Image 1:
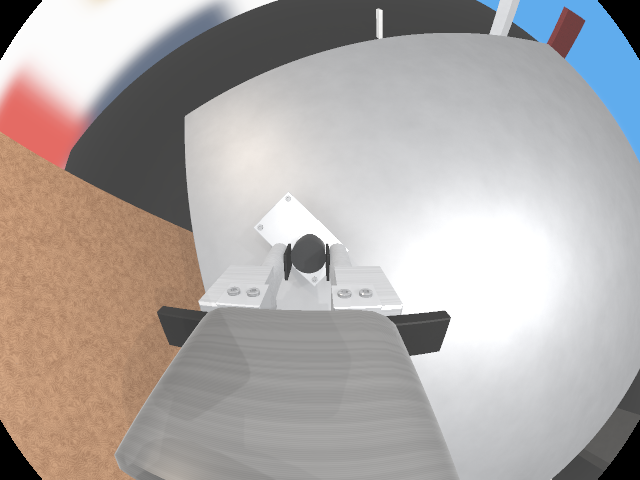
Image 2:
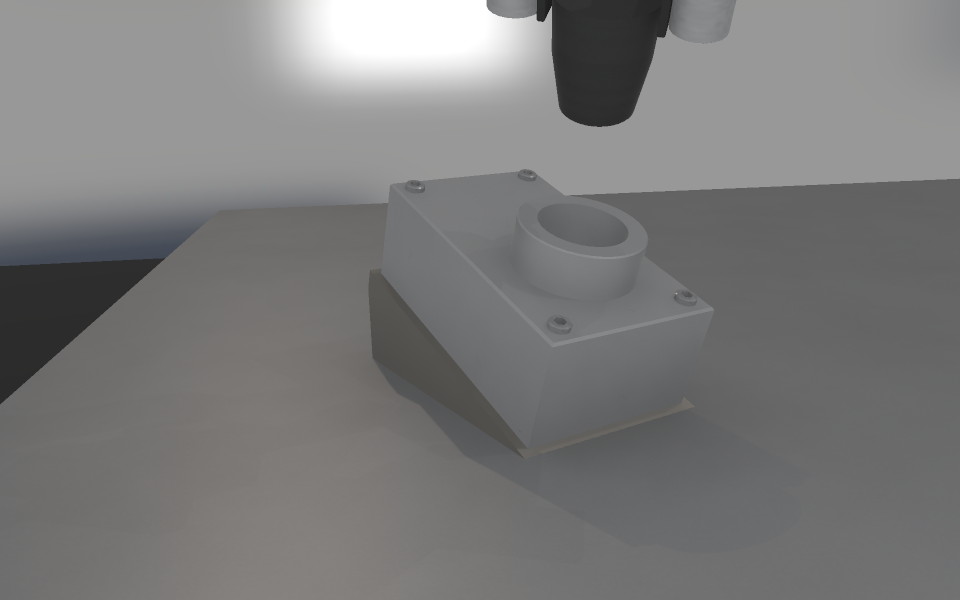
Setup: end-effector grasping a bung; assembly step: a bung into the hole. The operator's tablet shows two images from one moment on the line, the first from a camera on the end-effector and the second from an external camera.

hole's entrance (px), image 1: (312, 248)
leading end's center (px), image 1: (310, 244)
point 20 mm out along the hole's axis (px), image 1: (314, 249)
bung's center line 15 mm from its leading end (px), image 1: (309, 250)
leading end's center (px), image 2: (596, 104)
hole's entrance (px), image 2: (582, 224)
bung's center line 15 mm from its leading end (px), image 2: (602, 48)
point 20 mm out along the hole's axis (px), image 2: (600, 151)
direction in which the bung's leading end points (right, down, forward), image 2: [0.01, 0.69, 0.73]
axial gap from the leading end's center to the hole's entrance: 29.7 mm
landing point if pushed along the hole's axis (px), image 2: (571, 214)
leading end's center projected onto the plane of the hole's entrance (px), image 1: (308, 244)
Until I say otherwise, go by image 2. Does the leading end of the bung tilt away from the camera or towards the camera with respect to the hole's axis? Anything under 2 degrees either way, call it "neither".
away
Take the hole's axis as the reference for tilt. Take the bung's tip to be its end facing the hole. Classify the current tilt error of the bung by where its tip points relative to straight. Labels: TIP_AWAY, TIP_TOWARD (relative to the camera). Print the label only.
TIP_AWAY
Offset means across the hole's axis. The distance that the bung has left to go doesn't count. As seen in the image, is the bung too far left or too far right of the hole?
Too far left
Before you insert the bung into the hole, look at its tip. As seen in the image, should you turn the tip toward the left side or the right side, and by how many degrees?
The left side, 6 degrees
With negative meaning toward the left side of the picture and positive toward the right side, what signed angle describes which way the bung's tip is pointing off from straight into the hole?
+6°
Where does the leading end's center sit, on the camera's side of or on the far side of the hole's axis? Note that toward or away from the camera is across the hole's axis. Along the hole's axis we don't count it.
far side
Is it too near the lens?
No
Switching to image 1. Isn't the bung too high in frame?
Yes
